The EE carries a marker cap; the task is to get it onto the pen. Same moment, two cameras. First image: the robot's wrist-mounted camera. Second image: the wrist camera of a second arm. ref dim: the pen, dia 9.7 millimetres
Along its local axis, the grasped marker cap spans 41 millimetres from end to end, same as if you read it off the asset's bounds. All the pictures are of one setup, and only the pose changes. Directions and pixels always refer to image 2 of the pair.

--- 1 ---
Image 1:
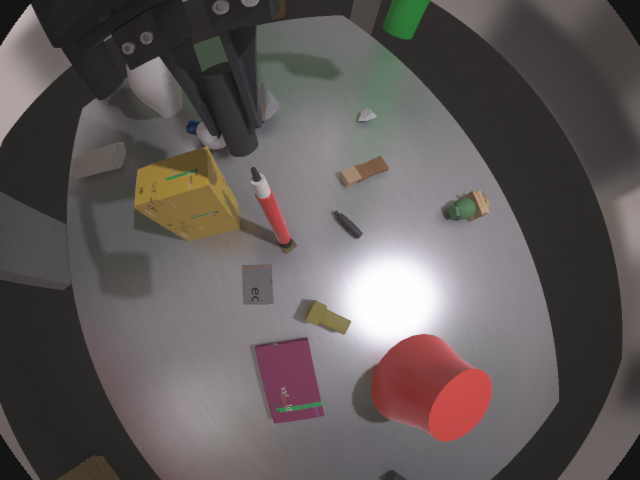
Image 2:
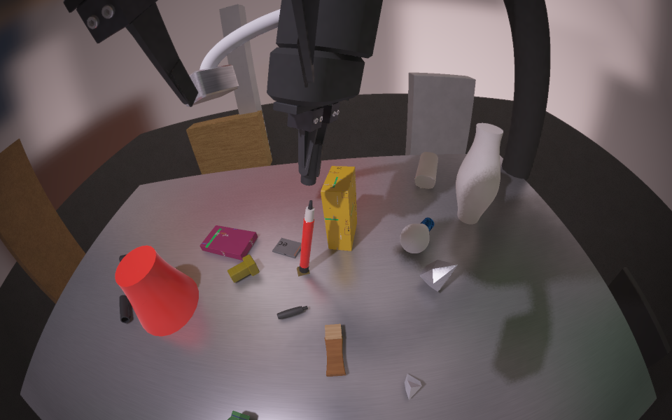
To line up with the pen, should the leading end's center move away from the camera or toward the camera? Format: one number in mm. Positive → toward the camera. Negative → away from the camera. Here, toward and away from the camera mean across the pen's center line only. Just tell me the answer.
0.2
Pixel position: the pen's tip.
(311, 200)
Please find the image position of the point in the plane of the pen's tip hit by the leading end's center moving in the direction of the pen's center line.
(306, 200)

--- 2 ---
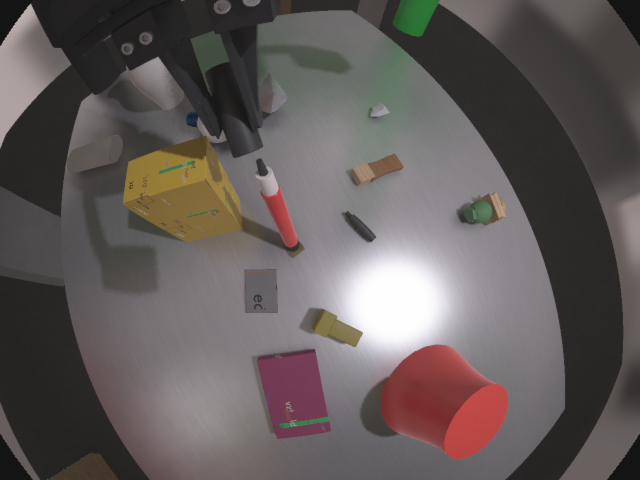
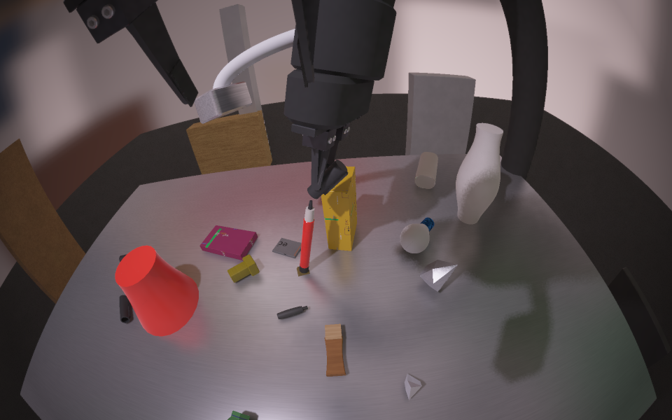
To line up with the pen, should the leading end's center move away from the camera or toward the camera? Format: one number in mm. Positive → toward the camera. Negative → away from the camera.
3.1
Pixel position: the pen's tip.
(311, 200)
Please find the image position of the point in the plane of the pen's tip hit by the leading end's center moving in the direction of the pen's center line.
(312, 199)

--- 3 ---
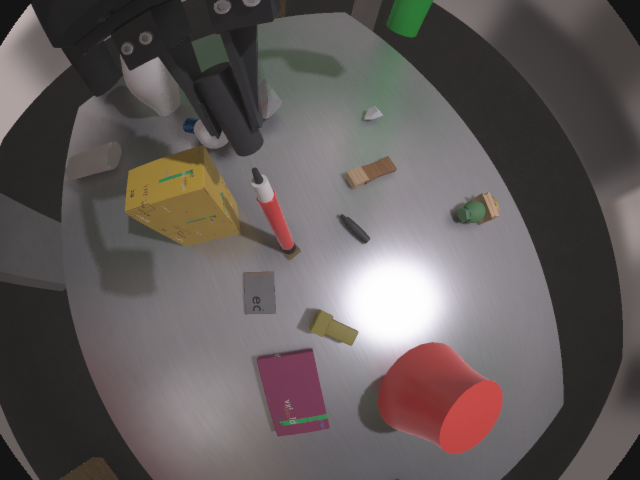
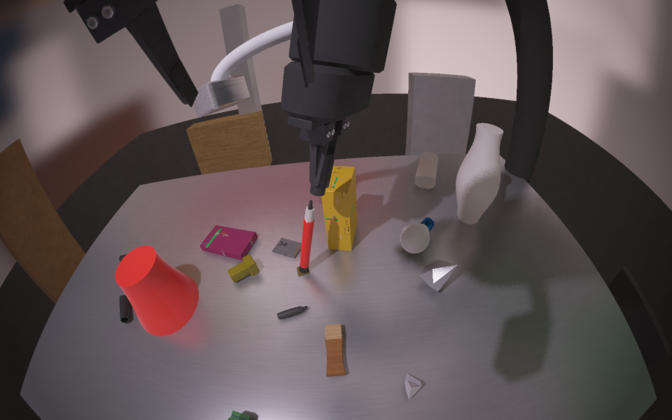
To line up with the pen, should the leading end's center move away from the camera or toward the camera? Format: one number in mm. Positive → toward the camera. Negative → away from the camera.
-2.1
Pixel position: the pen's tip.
(311, 200)
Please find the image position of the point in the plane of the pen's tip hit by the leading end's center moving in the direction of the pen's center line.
(315, 202)

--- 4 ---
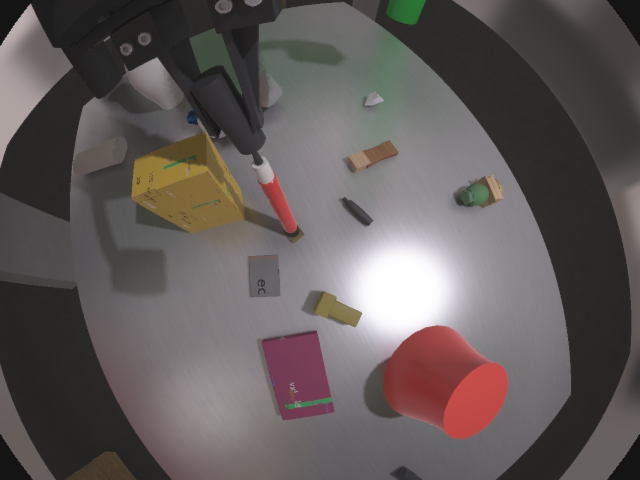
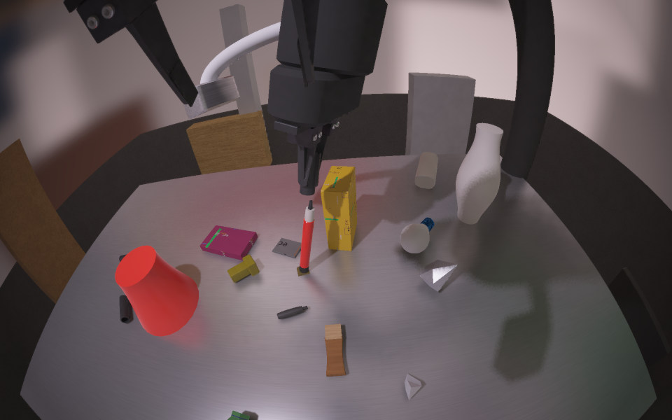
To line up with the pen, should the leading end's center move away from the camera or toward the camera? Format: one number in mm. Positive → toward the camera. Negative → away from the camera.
-0.7
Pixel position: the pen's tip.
(311, 200)
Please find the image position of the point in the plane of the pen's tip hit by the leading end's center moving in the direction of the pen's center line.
(306, 200)

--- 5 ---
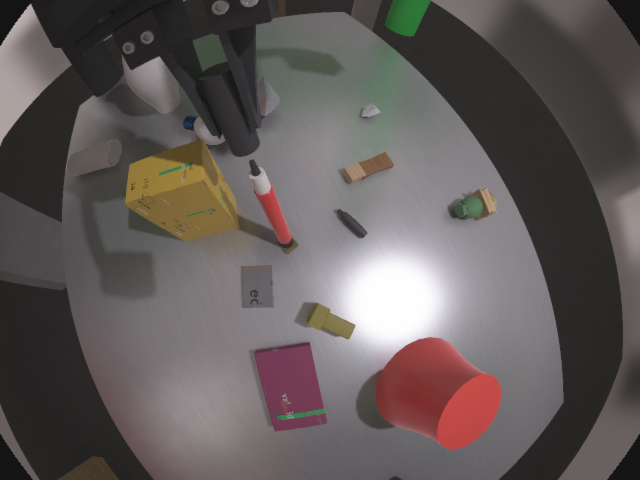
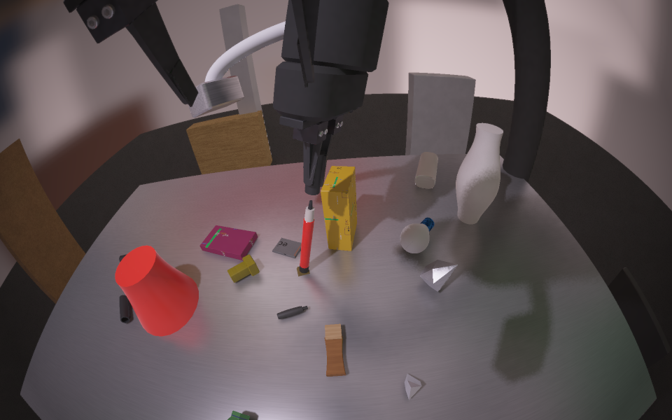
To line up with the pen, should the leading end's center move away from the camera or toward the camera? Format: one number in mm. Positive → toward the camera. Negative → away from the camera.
0.0
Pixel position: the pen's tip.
(311, 200)
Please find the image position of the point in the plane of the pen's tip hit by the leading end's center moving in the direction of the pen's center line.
(311, 200)
